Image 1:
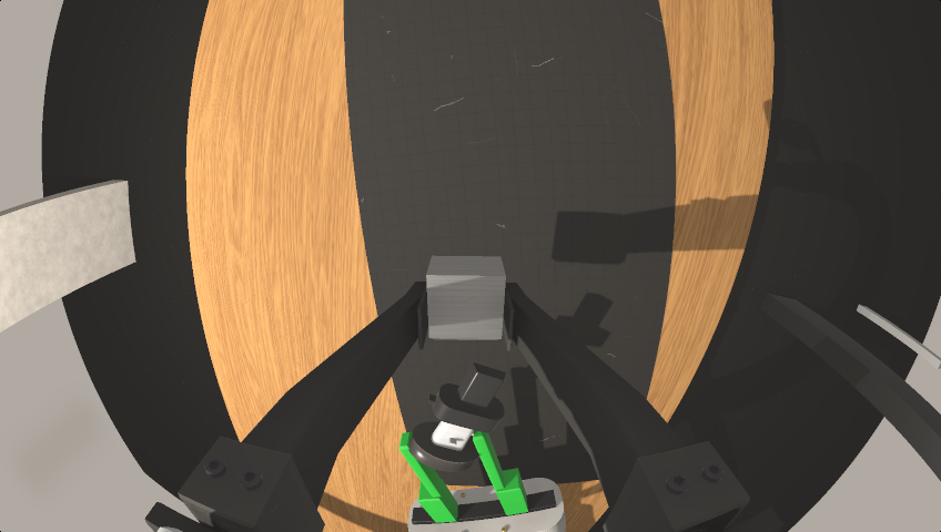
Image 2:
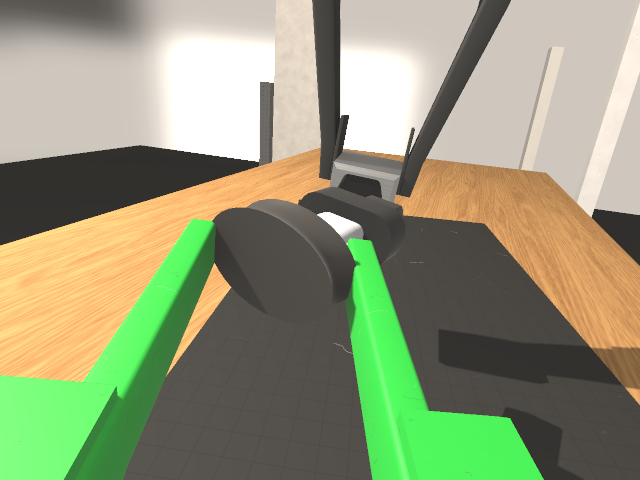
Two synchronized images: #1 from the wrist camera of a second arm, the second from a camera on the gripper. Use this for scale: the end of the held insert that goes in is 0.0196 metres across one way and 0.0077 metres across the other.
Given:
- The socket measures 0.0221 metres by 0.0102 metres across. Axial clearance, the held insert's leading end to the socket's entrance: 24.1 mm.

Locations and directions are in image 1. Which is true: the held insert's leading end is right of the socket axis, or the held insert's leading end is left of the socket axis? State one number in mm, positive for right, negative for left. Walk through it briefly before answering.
Tip at (490, 371), socket at (463, 332)
Gap along the axis ≈ 24.1 mm
Pushed straight in, it lands at (492, 332)
Its miss has a component of 29.2 px right
Scale that way ≈ 2.13 px/mm
Offset = 29.2 / 2.13 = 13.7 mm
Answer: 13.7

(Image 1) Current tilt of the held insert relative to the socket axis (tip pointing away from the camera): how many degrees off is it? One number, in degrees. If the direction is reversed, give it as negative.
1

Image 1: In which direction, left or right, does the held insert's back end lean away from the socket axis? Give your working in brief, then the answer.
Tip at (490, 371)
50 mm back along its center line: (454, 430)
If it were straight, that would be at (486, 433)
The difference has a component of 31.3 px left
At about 1.69 px/mm, that's 31.3 / 1.69 = 18.5 mm
Its back end leans asin(18.5 / 50) = 22° that way, so its tip points right
Answer: left

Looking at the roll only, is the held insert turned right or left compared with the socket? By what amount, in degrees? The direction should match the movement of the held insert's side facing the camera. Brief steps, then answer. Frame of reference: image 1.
Across its tip, its midline runs from (473, 366) to (506, 376)
Matched to the socket, that would run from (473, 366) to (506, 376)
So it's rolled about 0°
Answer: 0°
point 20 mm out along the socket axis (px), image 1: (463, 365)
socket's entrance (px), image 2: (360, 187)
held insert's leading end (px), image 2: (384, 208)
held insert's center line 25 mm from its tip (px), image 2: (354, 222)
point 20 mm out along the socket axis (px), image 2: (354, 199)
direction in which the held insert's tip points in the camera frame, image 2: [0.57, -0.27, 0.78]
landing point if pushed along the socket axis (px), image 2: (389, 192)
